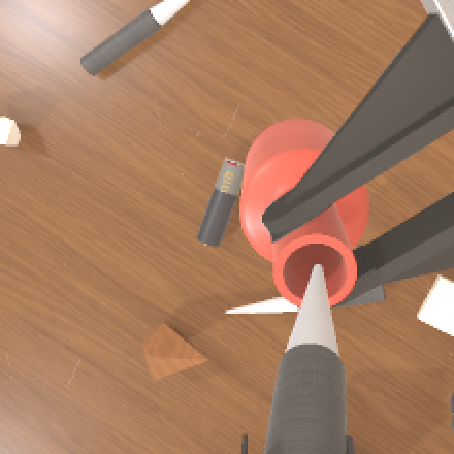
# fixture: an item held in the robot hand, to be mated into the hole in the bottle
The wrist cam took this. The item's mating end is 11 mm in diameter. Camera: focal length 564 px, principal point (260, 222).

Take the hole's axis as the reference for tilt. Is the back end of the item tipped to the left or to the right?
left
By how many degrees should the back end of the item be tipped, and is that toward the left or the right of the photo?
6°, toward the right.
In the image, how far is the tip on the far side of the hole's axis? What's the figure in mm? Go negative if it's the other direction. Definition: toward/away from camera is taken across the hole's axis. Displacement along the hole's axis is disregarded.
-6.3
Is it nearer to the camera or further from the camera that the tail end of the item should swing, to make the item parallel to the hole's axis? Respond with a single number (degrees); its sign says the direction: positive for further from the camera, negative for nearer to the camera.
+1
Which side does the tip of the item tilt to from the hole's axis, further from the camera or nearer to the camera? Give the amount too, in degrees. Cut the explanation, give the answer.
1° further
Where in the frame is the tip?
(318, 268)
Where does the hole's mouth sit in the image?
(315, 273)
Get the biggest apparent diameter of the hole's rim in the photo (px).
65
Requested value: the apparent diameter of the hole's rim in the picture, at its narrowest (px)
58
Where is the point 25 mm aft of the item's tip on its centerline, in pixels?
(314, 318)
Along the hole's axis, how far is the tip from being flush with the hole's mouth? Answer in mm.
10.2 mm
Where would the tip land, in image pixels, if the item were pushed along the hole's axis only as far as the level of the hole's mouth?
(315, 251)
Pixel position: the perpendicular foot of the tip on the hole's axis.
(318, 290)
